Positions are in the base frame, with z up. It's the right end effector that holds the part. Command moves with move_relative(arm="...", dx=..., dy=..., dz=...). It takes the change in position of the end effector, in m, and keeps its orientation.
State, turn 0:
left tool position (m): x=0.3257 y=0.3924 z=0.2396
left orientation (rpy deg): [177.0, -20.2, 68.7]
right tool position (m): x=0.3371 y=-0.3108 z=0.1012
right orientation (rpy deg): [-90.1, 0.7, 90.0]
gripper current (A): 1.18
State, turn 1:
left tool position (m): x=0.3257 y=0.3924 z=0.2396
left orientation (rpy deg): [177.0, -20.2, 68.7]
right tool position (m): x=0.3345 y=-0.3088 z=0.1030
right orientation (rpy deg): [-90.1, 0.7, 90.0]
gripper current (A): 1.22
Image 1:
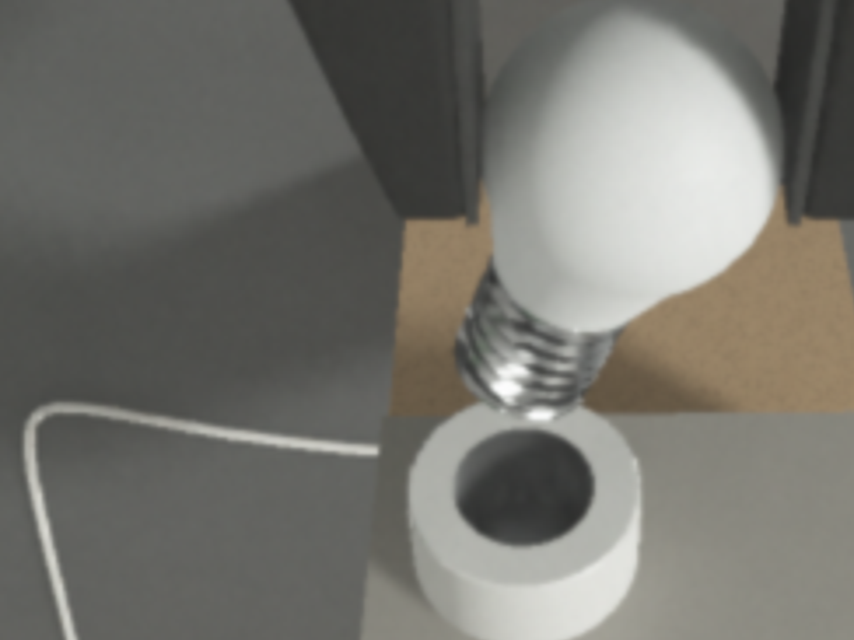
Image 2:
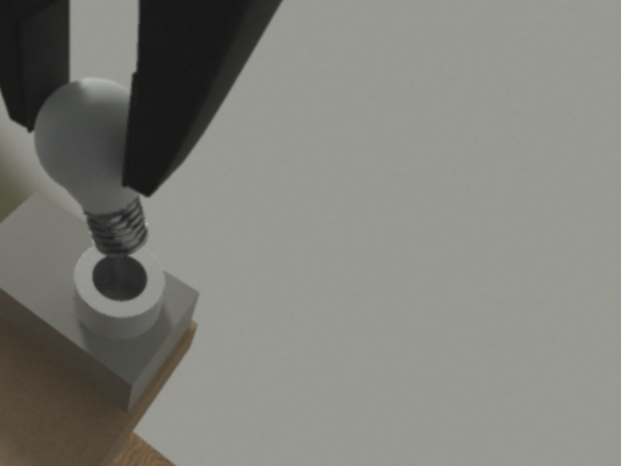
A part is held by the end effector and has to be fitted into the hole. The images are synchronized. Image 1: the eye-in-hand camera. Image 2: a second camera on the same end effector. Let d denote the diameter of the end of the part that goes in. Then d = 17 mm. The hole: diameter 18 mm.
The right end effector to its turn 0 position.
move_relative(arm="right", dx=0.0026, dy=-0.0020, dz=-0.0018)
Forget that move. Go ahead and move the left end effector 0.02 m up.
move_relative(arm="left", dx=0.0000, dy=0.0000, dz=0.0200)
